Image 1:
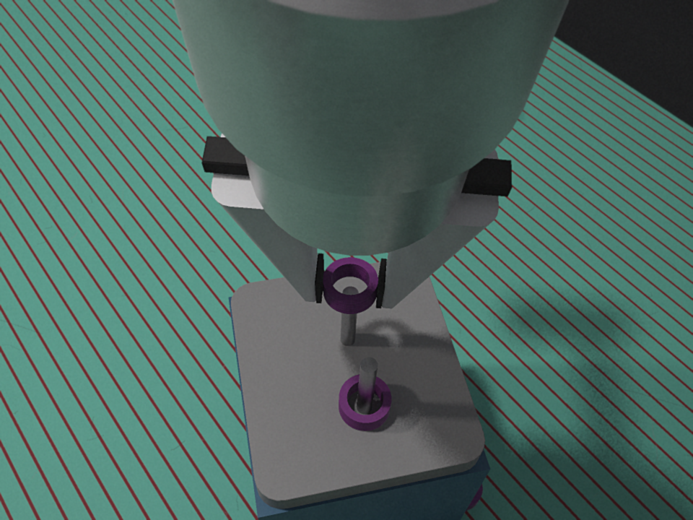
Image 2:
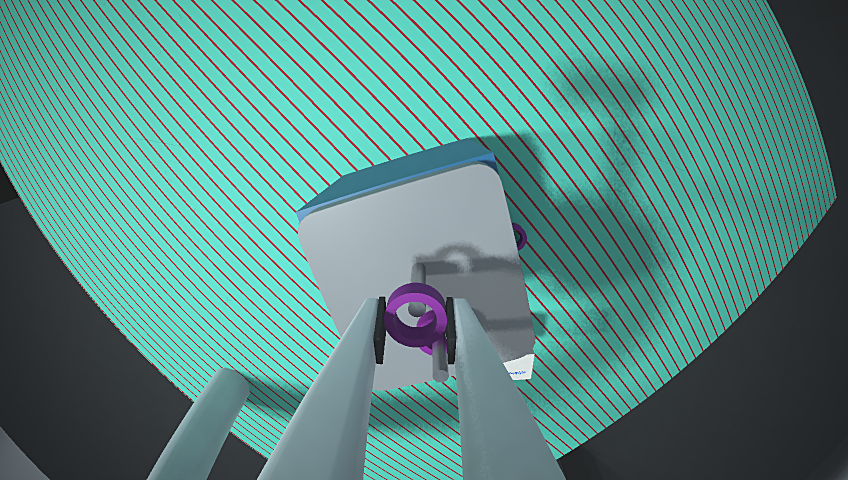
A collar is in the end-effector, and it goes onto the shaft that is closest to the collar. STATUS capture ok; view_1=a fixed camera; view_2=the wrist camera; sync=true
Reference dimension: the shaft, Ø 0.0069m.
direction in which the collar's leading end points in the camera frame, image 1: [-0.01, 0.61, 0.80]
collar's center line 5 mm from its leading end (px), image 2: [415, 315]
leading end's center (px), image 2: [416, 309]
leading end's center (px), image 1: [350, 291]
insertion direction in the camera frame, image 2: [0.01, -0.32, 0.95]
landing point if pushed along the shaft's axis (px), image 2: [416, 308]
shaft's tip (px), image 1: [350, 293]
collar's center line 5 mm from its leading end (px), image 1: [350, 285]
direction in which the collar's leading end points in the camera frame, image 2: [0.02, -0.29, 0.96]
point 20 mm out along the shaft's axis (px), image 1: [352, 265]
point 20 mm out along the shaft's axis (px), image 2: [415, 338]
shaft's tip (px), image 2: [416, 309]
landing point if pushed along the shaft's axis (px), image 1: [350, 292]
